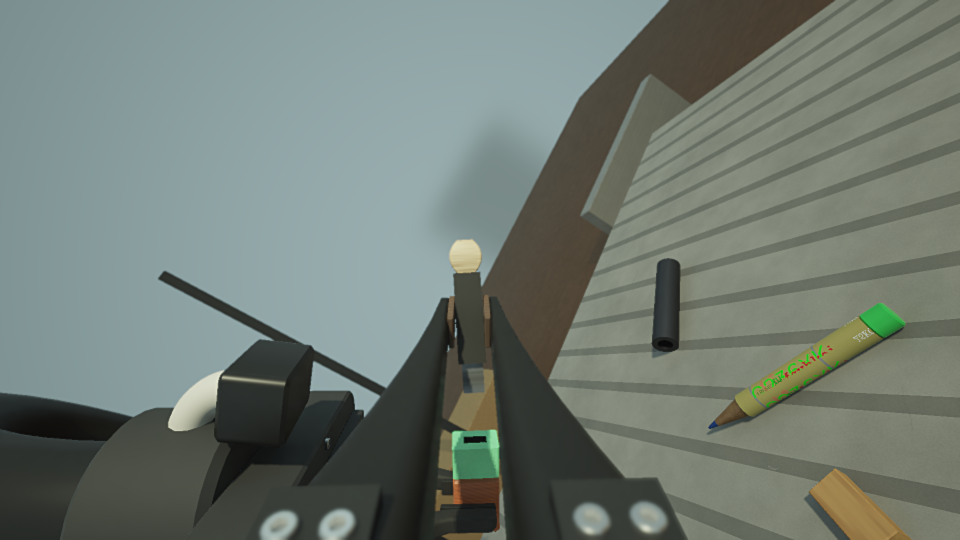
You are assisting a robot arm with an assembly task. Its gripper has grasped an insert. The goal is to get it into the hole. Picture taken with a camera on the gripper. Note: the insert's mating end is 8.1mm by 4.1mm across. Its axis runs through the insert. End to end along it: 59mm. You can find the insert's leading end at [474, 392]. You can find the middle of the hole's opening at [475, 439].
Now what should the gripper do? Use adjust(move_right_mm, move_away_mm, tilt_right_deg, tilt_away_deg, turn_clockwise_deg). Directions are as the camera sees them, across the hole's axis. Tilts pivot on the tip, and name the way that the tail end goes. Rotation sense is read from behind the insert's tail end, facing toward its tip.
adjust(0.0, 3.0, 3, -15, 0)
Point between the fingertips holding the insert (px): [469, 309]
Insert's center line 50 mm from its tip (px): [465, 262]
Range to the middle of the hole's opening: 18.9 cm
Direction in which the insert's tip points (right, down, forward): [0.07, 0.99, -0.11]
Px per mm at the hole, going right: 2.5

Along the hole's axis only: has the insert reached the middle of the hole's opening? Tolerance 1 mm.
No
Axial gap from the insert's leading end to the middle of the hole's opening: 21.0 mm
